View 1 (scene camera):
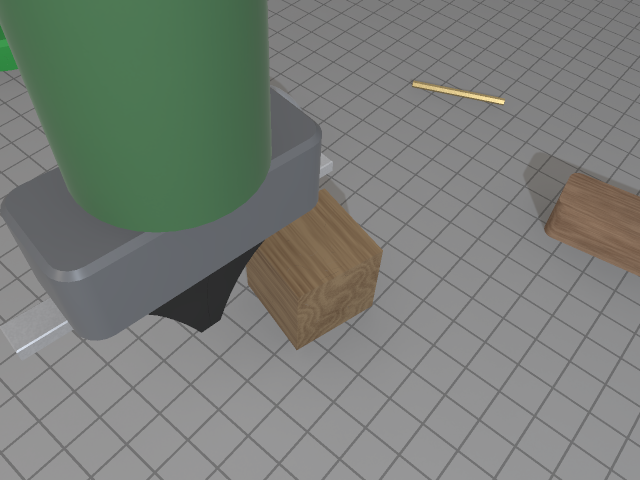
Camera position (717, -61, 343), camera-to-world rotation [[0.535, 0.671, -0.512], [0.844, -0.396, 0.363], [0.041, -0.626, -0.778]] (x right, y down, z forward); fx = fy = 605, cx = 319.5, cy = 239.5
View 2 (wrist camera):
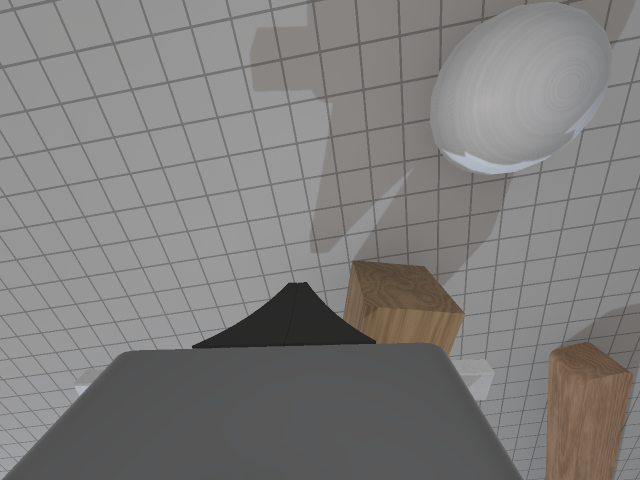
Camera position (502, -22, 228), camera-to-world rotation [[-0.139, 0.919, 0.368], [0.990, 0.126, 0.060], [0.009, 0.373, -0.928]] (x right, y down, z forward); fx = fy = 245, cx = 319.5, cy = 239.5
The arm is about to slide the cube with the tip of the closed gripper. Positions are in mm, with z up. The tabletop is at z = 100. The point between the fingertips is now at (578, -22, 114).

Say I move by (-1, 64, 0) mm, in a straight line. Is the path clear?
No.

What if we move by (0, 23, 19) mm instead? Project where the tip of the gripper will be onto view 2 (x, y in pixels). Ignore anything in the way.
(342, 318)
